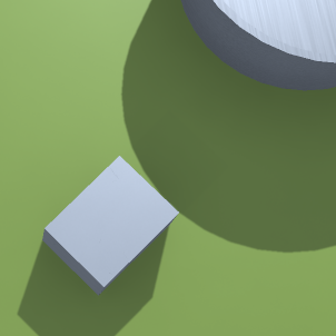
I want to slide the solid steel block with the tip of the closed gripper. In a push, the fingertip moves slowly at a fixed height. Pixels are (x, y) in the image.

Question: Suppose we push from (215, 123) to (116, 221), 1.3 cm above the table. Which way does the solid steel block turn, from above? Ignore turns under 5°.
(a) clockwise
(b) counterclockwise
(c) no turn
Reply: c
